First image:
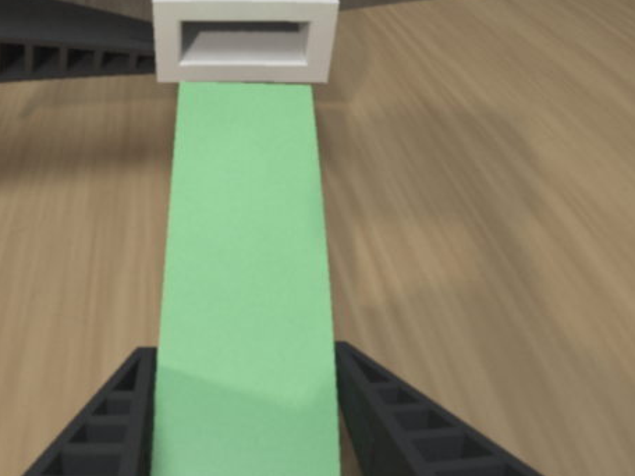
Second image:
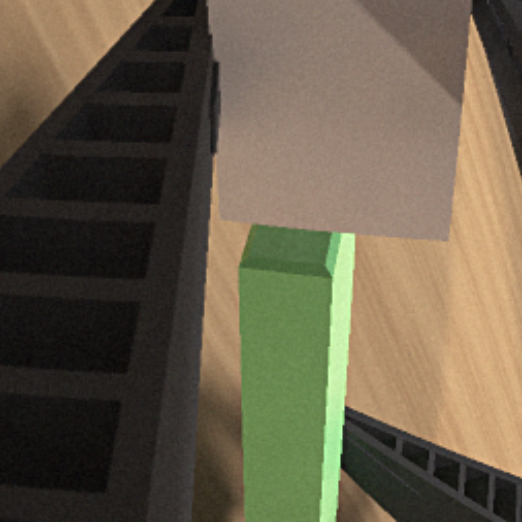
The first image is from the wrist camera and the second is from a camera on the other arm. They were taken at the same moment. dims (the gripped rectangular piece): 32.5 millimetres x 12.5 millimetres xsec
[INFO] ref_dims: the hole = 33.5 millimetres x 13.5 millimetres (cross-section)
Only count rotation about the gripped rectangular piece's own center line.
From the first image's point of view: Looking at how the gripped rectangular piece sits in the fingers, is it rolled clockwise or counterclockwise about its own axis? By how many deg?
0.0 degrees
